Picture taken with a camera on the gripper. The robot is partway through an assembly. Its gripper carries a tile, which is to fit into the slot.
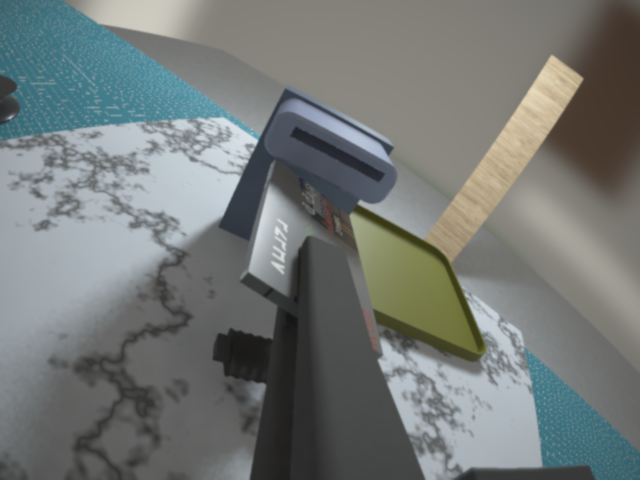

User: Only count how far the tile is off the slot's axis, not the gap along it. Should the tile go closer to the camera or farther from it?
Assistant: Closer
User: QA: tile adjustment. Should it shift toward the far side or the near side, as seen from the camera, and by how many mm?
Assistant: Near side, 18 mm
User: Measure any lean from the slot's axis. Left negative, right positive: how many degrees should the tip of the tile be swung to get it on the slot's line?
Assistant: 2°
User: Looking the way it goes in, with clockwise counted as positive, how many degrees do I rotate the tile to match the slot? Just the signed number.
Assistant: -12
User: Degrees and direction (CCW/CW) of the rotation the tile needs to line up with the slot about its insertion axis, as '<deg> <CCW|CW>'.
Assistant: 12 CCW
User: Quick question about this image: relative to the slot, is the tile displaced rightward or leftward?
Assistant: It's displaced leftward.
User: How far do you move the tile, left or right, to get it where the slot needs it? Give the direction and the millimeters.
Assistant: 15 mm right
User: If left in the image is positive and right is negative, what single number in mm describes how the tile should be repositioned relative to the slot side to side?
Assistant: -15 mm
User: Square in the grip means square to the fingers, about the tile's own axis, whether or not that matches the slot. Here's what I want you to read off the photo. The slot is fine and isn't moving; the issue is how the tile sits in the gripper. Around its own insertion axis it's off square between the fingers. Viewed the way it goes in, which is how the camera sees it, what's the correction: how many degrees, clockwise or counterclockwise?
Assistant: 13 degrees counterclockwise
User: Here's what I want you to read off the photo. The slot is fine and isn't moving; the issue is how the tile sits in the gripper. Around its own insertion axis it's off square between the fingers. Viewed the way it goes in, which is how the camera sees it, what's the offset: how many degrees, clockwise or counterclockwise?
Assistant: 13 degrees clockwise
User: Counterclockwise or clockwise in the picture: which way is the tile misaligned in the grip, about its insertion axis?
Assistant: clockwise
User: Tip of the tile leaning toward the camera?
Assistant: No
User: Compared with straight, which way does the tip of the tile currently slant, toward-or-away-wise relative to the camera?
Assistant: Away from the camera
